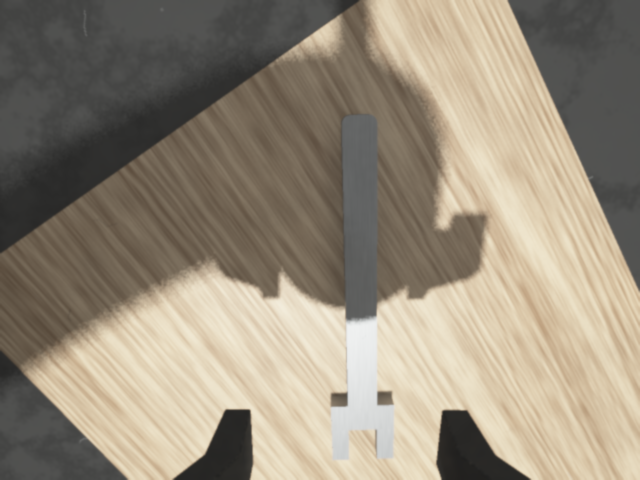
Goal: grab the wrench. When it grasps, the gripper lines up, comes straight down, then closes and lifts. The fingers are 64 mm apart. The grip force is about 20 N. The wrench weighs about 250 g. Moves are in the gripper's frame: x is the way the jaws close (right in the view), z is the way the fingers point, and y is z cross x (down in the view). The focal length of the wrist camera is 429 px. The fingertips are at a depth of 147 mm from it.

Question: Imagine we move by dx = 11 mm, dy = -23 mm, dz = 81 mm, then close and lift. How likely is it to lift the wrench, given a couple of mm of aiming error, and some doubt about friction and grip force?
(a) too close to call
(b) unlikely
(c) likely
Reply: c

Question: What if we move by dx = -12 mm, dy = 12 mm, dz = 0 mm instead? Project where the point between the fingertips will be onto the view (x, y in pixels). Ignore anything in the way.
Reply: (310, 465)

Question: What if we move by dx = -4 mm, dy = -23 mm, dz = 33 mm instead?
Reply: (333, 330)

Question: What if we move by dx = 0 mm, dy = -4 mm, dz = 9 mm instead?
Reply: (344, 409)
